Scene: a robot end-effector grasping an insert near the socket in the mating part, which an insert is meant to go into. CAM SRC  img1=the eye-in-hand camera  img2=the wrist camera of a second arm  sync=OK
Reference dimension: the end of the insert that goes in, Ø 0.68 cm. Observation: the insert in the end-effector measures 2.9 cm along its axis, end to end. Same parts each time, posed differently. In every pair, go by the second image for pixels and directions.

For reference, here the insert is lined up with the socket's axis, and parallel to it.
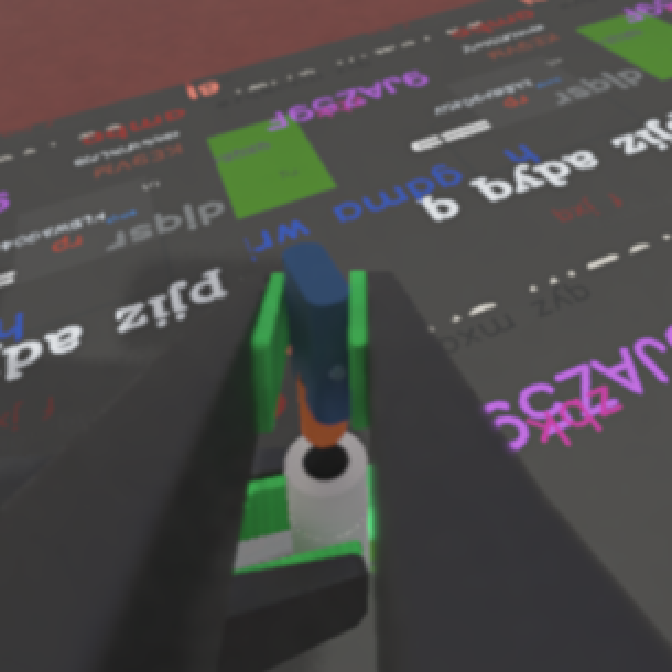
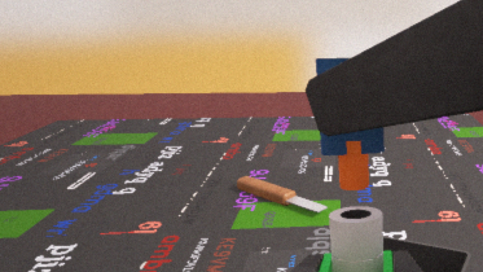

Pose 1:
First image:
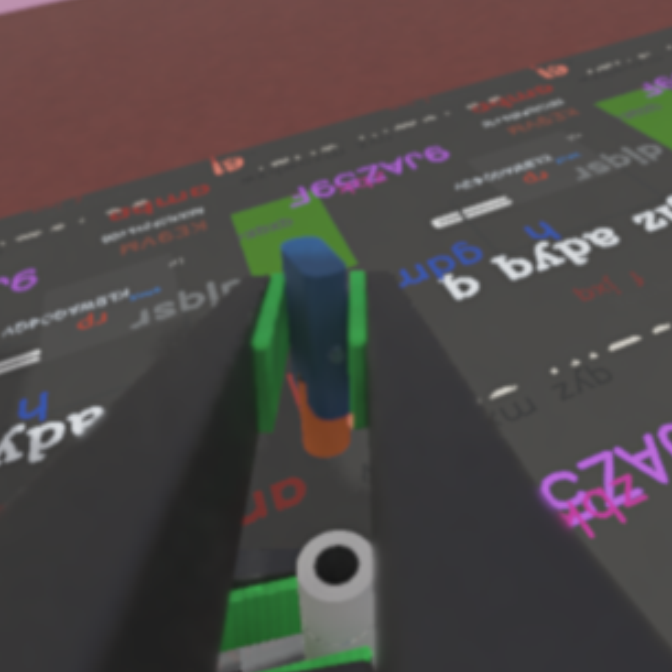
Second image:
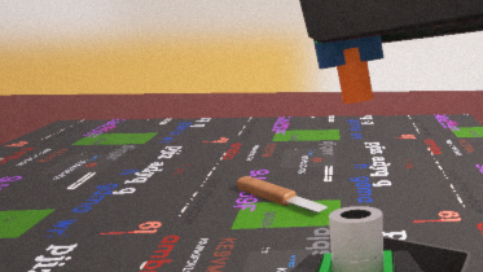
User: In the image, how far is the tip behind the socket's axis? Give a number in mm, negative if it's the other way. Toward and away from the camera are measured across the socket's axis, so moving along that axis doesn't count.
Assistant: -1
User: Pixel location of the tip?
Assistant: (358, 101)

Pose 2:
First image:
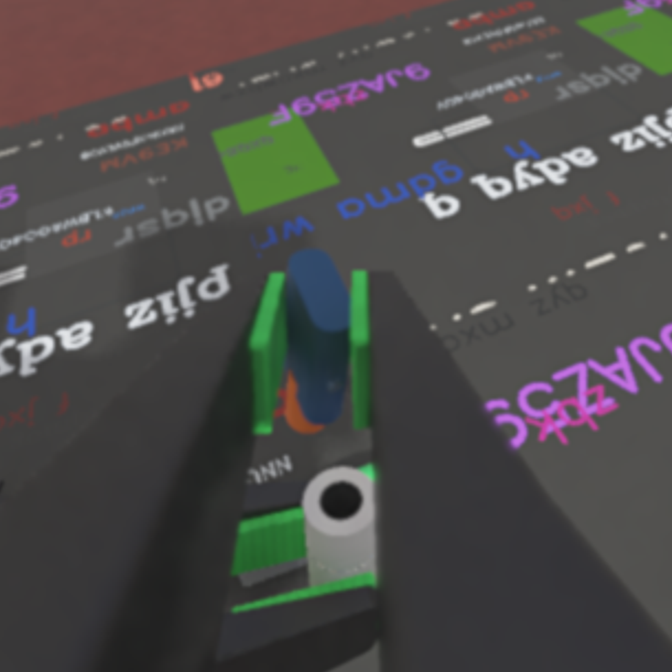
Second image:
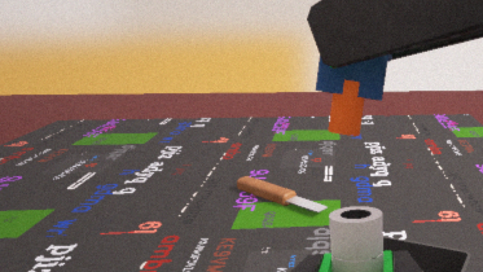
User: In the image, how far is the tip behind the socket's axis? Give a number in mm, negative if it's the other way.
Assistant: -4
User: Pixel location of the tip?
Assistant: (343, 133)

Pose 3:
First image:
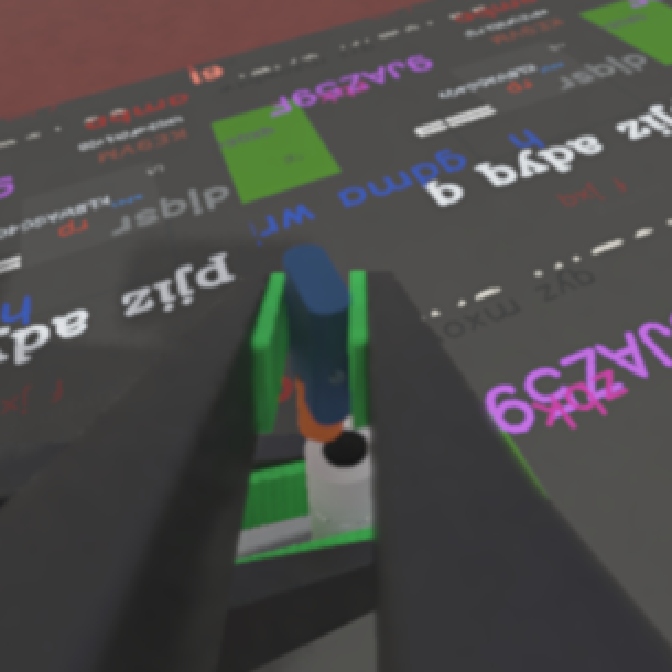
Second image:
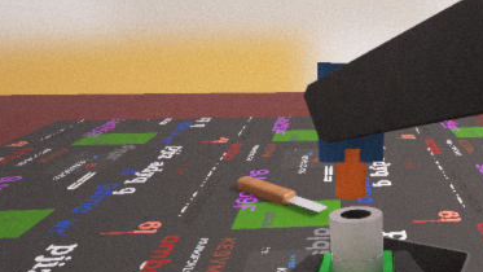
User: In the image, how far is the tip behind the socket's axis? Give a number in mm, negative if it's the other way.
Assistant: -3
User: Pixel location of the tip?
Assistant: (350, 195)

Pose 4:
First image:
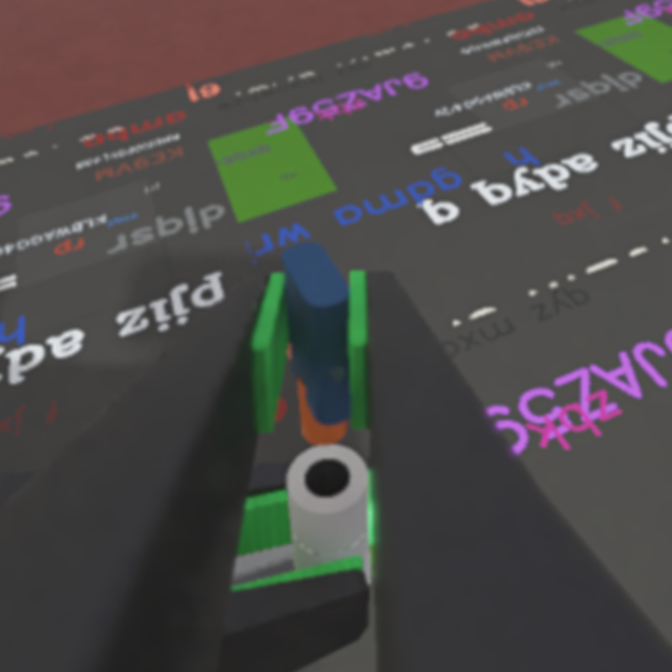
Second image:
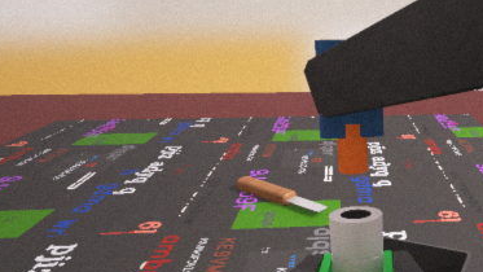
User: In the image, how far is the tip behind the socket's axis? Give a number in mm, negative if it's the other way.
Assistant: 0
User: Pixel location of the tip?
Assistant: (353, 171)
